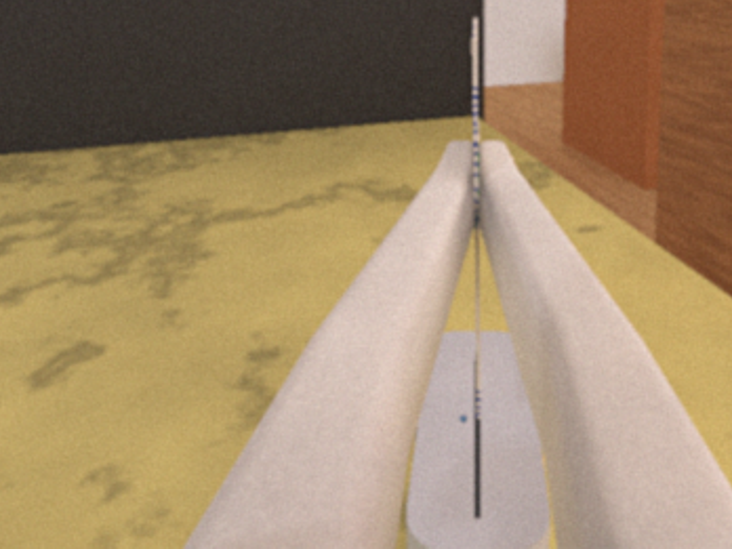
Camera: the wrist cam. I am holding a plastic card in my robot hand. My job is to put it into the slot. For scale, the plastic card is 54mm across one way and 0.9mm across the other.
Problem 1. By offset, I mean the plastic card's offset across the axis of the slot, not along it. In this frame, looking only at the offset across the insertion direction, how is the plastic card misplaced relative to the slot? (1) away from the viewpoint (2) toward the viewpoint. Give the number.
1
